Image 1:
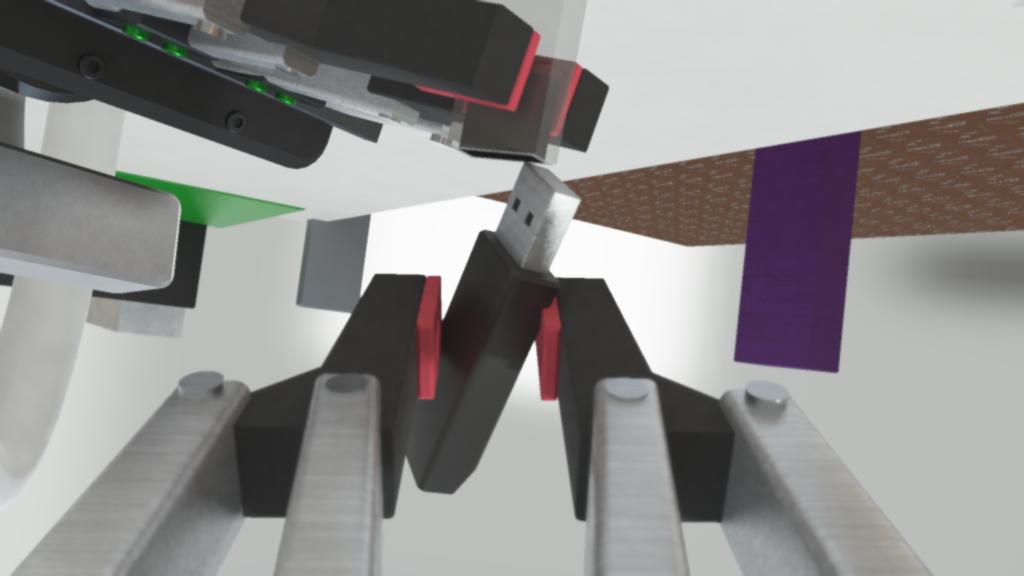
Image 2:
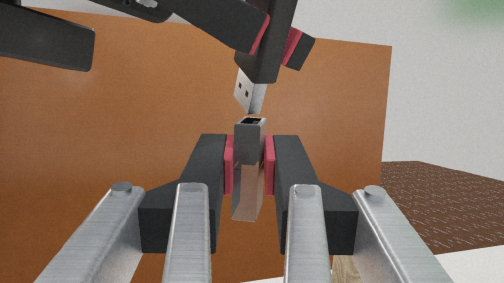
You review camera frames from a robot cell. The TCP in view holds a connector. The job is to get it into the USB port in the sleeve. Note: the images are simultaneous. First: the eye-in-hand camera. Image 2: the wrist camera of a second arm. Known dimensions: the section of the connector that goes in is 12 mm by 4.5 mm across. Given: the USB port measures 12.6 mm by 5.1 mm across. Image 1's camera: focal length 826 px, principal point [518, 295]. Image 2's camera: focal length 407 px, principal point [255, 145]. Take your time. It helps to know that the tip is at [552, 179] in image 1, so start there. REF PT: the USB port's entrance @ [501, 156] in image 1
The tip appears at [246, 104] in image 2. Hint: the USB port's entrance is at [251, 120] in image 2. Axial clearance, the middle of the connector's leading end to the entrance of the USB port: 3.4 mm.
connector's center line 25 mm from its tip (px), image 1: [486, 330]
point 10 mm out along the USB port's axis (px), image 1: [488, 221]
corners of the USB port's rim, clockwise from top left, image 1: [457, 148], [531, 155], [545, 163], [473, 157]
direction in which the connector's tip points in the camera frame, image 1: [0.38, -0.86, -0.33]
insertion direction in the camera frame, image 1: [0.19, -0.98, 0.02]
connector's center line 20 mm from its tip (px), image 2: [259, 47]
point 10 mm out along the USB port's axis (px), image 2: [252, 87]
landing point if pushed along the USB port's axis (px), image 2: [245, 115]
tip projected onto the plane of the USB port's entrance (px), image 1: [556, 155]
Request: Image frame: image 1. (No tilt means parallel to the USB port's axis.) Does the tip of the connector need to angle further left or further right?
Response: Further left
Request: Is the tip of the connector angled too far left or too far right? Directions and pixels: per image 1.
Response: Too far right
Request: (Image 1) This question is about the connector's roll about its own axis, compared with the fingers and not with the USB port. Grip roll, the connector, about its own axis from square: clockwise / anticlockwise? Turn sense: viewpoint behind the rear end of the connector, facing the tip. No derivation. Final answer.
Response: clockwise
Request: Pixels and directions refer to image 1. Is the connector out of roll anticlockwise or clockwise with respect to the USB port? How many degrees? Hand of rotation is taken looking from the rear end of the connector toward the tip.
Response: anticlockwise, 36°
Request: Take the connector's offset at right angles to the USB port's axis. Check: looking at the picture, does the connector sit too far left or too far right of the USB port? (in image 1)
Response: Too far right
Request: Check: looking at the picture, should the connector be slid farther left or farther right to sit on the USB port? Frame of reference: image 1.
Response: Farther left
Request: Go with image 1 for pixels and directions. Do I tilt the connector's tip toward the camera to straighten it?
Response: No.
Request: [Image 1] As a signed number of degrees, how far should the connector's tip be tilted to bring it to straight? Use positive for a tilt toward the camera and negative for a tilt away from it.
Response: -22°
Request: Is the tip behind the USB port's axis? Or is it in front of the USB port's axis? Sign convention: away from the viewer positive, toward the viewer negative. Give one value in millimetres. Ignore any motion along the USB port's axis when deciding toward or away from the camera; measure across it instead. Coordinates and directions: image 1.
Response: -8
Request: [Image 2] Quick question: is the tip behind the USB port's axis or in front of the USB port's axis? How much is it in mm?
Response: behind, 11 mm
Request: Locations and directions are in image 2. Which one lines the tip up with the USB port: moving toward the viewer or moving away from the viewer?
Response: toward
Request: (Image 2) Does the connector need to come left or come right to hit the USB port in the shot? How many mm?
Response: Right, 2 mm
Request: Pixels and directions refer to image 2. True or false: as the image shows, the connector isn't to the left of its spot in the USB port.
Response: False
